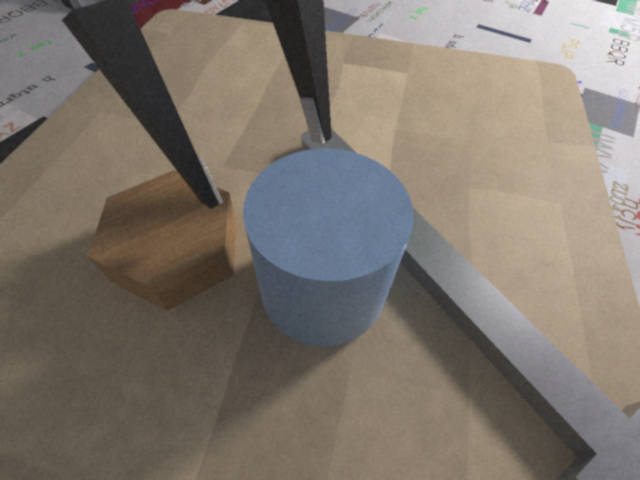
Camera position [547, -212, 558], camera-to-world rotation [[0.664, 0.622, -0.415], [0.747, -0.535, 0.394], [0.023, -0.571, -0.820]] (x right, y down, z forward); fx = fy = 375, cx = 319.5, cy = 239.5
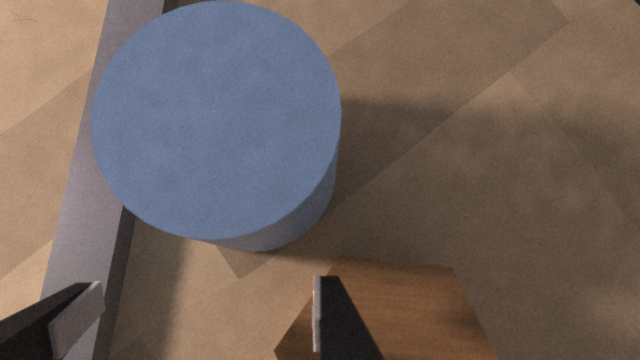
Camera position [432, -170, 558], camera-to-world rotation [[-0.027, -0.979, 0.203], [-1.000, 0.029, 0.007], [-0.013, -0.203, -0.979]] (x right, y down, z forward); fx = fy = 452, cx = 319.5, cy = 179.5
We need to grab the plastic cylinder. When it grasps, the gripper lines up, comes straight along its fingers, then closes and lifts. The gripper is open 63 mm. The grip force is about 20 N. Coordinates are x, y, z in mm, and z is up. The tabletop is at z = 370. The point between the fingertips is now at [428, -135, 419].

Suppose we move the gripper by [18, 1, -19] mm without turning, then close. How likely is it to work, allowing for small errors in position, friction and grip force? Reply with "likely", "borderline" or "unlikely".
unlikely
